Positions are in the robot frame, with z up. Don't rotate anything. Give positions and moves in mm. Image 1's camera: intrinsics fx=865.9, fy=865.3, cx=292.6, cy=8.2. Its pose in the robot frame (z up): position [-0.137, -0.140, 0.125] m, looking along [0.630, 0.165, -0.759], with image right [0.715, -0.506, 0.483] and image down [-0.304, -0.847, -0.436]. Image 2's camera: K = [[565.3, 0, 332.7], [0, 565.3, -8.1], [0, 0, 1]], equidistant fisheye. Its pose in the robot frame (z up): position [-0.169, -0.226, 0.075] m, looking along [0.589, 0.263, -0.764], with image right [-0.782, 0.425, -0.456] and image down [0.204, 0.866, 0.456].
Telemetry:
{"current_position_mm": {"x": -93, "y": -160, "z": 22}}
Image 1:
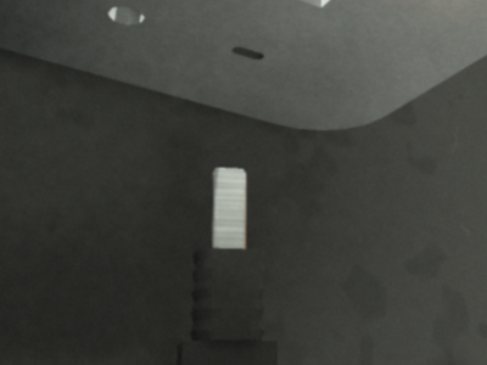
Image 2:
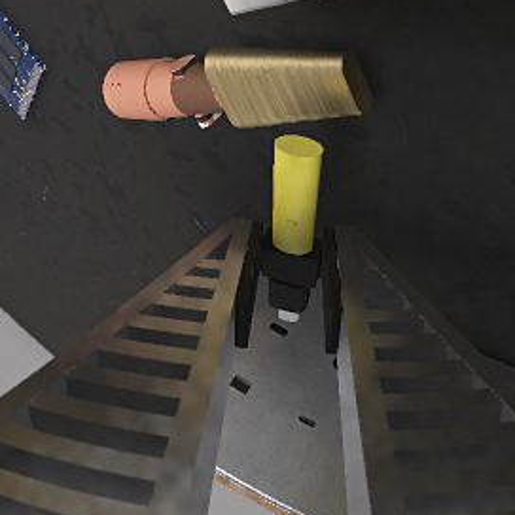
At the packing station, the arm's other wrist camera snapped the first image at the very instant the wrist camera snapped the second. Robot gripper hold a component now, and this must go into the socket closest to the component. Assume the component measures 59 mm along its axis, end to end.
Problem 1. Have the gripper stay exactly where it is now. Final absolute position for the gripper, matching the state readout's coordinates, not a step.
{"x": -93, "y": -160, "z": 22}
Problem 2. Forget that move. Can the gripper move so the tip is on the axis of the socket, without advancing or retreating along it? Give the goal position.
{"x": -91, "y": -162, "z": 19}
